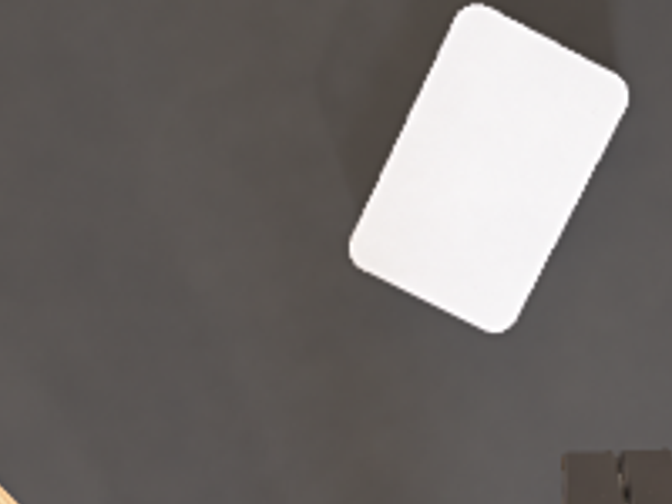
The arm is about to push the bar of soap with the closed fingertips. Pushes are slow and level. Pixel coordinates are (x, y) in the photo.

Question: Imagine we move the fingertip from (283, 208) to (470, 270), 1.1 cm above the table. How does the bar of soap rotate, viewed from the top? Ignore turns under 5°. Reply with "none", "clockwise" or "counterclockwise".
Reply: counterclockwise
